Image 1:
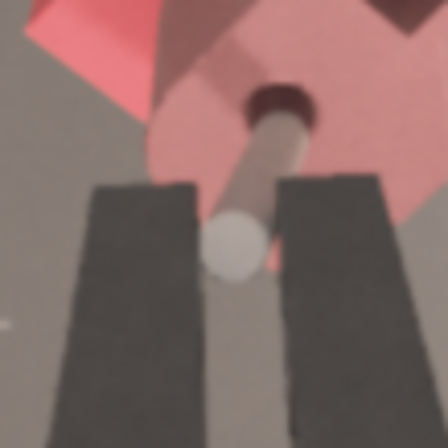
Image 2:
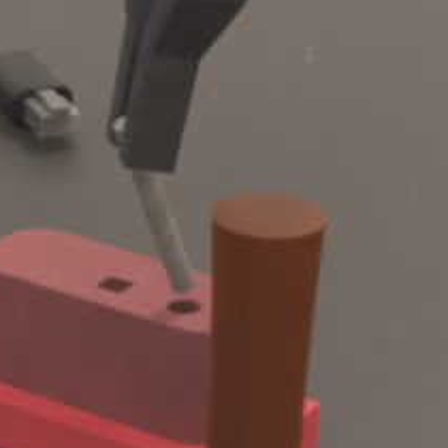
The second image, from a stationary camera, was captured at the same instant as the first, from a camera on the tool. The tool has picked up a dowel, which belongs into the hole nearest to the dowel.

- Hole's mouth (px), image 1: (280, 116)
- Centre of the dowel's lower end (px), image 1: (280, 139)
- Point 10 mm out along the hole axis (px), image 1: (281, 177)
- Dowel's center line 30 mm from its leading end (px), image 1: (246, 217)
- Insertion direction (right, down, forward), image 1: [-0.05, -0.48, 0.88]
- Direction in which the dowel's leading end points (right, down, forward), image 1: [0.03, -0.14, 0.99]
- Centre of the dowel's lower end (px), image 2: (184, 287)
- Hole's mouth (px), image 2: (183, 305)
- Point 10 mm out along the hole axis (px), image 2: (185, 259)
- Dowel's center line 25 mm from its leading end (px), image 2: (147, 184)
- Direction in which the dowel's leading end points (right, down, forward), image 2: [0.28, 0.82, 0.51]
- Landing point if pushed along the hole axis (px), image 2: (183, 305)
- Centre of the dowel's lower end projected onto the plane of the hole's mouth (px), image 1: (280, 116)
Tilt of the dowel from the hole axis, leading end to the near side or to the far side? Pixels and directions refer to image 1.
Far side
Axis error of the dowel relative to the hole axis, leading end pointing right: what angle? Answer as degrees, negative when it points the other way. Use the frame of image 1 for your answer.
5
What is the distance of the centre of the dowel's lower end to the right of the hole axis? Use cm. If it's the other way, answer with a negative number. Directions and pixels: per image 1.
0.0
